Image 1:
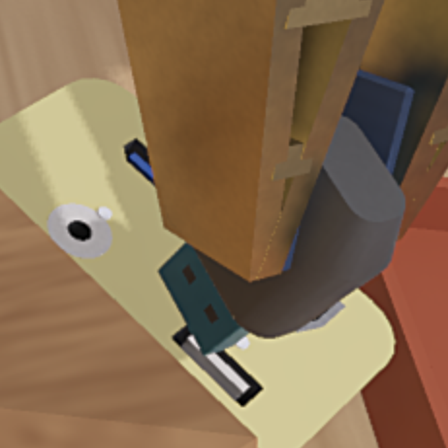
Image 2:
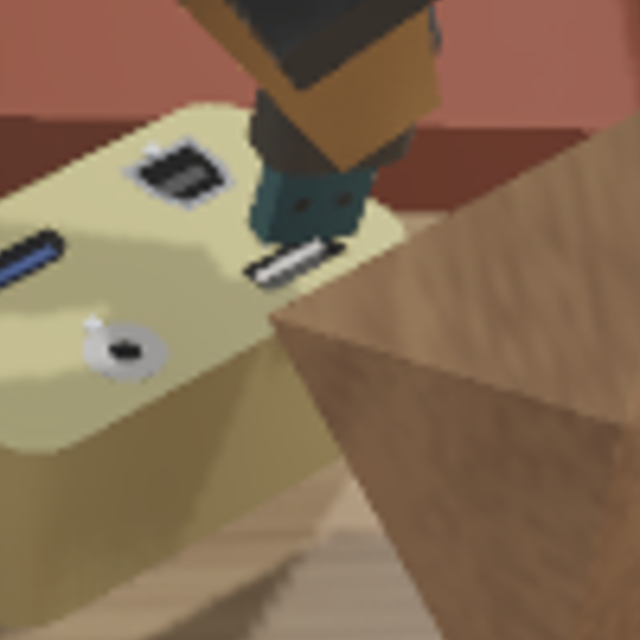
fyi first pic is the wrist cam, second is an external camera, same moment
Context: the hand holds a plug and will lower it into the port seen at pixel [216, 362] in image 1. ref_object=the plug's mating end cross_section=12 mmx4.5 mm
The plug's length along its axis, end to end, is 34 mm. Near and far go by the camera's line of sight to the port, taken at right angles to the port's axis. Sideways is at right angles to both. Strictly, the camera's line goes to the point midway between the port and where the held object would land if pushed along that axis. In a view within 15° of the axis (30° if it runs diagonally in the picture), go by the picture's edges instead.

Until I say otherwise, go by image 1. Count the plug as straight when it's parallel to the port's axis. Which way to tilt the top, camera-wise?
Away from the camera.
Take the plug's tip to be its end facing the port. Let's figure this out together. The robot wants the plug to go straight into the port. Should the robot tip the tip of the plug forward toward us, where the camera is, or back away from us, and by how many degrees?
Forward toward us, 5 degrees.
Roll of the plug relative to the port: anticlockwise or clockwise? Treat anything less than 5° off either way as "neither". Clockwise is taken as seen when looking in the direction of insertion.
clockwise
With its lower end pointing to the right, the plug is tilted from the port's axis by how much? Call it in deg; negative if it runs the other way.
-6
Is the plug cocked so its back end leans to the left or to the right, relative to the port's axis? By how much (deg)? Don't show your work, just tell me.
6° right
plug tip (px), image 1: [193, 308]
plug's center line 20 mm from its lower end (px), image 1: [279, 233]
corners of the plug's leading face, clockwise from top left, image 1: [155, 270], [185, 261], [232, 347], [202, 357]
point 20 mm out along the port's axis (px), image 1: [292, 280]
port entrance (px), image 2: [295, 259]
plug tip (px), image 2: [301, 229]
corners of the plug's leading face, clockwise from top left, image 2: [244, 223], [340, 209], [358, 236], [262, 250]
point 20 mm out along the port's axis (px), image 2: [310, 120]
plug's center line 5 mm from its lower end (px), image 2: [311, 194]
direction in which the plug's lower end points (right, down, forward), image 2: [-0.18, 0.73, 0.66]
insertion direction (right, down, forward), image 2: [-0.04, 0.73, 0.68]
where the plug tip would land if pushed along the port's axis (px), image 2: [292, 306]
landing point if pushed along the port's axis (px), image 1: [157, 352]
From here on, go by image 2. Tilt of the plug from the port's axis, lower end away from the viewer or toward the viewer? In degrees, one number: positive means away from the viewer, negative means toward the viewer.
-1
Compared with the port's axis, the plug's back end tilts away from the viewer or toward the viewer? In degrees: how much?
1° away
